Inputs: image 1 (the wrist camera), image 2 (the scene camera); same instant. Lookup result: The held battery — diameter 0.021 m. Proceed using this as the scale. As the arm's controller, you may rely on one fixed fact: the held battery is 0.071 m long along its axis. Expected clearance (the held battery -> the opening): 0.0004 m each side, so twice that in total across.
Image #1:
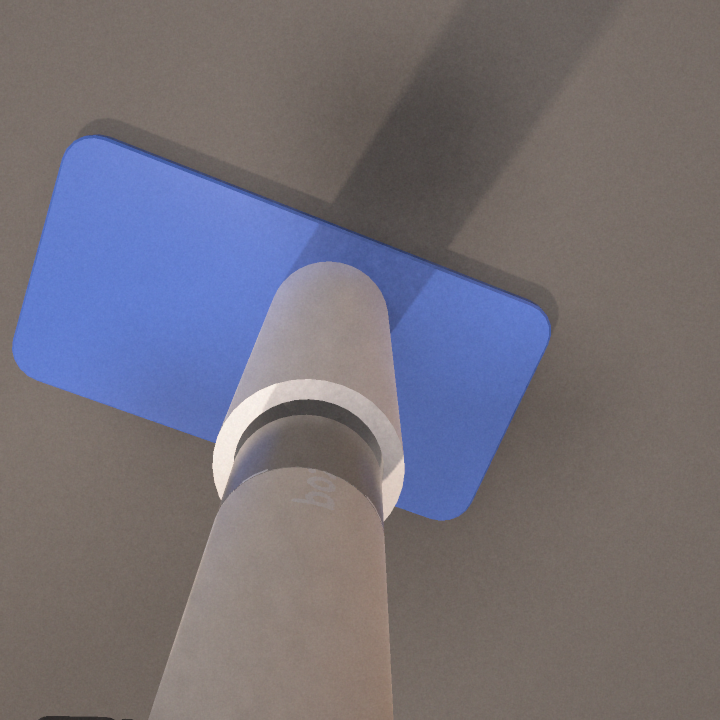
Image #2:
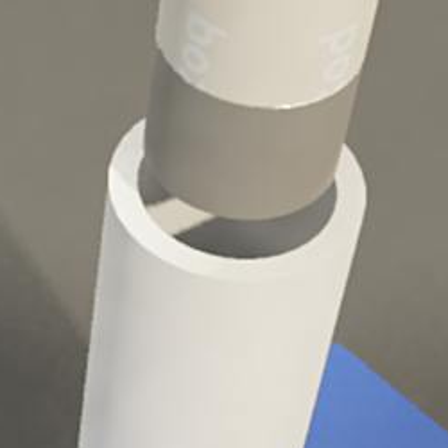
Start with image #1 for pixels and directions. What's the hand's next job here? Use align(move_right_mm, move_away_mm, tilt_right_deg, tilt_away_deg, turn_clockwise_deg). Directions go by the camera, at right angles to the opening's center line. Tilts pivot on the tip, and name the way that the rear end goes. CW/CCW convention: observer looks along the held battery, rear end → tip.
align(0.0, 0.4, 0, 0, 0)
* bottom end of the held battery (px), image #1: (306,483)
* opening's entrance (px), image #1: (308,469)
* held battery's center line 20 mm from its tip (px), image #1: (295,561)
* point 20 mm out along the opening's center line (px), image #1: (298,541)
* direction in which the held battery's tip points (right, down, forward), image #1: [0.00, -0.32, 0.95]
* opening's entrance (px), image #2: (236,185)
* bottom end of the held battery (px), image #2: (240,150)
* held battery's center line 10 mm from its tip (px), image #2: (252,81)
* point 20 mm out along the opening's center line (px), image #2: (262,47)
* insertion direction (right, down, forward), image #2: [0.01, 0.58, 0.81]
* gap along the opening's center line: 0.52 cm
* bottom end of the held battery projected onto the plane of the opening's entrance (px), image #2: (233,183)
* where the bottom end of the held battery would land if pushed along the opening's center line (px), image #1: (308,467)
